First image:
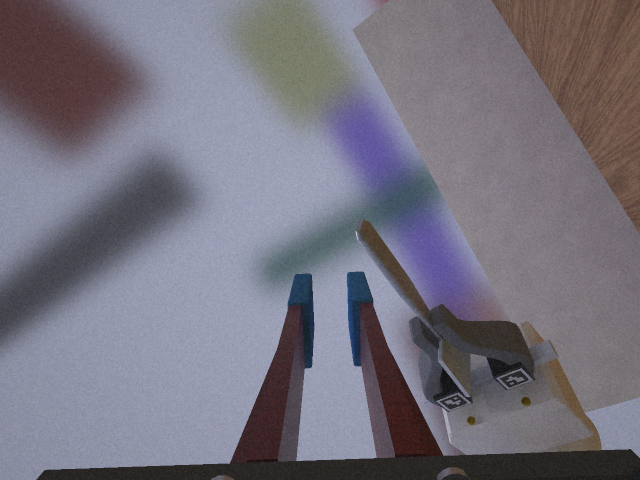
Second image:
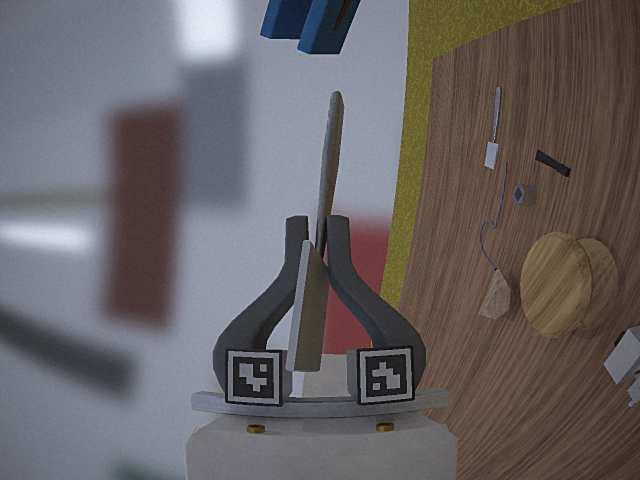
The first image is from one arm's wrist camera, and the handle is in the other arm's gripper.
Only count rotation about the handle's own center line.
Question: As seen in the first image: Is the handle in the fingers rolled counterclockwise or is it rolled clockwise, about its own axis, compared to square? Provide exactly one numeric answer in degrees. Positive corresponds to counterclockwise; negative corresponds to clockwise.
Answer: -14

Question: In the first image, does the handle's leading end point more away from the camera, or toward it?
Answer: Toward

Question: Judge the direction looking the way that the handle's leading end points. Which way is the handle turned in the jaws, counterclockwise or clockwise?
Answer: Counterclockwise

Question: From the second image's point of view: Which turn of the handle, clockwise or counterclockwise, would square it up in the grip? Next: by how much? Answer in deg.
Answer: 14° clockwise
